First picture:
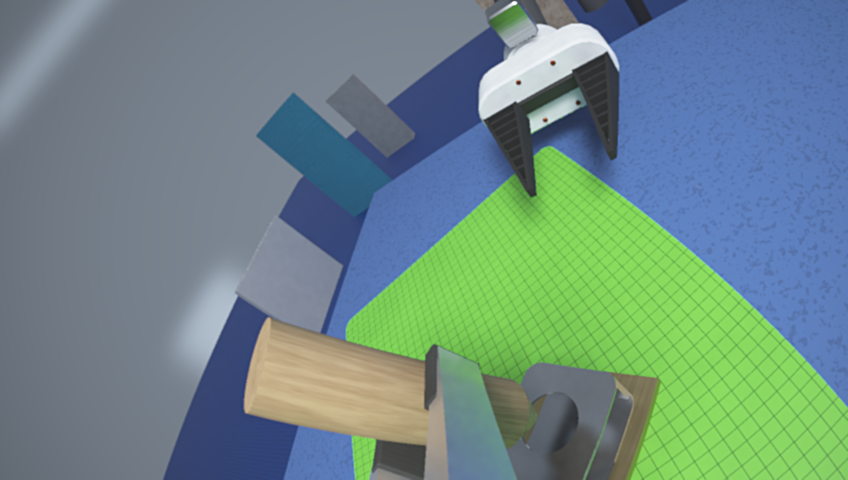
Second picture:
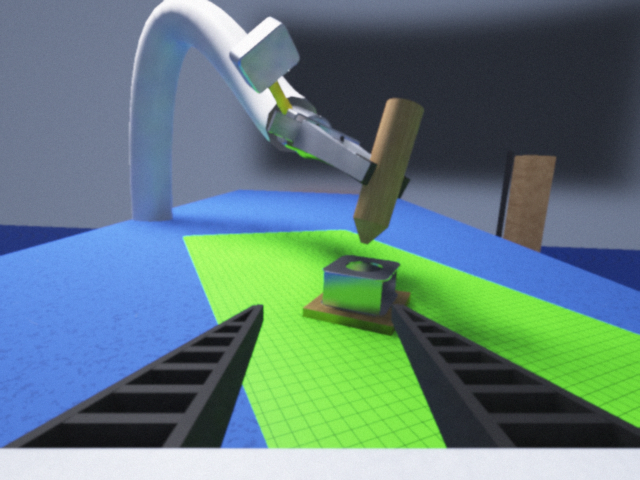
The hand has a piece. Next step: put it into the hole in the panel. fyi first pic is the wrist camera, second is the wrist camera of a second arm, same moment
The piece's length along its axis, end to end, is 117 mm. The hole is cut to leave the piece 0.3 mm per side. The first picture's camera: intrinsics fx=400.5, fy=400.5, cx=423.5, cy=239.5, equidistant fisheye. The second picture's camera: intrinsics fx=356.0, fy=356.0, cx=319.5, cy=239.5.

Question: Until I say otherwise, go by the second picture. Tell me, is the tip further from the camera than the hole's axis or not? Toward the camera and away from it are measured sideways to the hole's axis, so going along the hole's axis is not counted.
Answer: Yes
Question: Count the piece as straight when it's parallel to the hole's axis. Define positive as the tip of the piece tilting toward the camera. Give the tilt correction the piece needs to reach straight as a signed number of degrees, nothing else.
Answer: -11
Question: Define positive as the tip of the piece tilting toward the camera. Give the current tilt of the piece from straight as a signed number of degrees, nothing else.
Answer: 11
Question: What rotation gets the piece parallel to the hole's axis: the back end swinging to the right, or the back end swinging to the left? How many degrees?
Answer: 13° left
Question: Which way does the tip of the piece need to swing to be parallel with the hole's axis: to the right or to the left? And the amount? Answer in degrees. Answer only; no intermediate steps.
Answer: 13° right
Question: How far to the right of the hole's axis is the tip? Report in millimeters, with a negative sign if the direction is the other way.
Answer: -1.5
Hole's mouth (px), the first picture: [548, 422]
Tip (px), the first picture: [532, 417]
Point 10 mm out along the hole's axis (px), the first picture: [539, 417]
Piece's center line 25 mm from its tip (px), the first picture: [490, 413]
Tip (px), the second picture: [364, 243]
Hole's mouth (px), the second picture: [364, 266]
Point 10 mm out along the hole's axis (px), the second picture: [365, 254]
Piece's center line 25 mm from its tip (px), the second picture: [372, 215]
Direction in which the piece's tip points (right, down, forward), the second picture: [-0.28, 0.96, 0.04]
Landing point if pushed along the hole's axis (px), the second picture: [362, 265]
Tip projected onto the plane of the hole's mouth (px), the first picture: [550, 427]
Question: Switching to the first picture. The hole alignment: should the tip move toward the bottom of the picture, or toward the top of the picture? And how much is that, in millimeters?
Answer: 1.8 mm up
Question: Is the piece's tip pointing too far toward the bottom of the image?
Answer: No
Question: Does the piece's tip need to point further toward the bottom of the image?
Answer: Yes
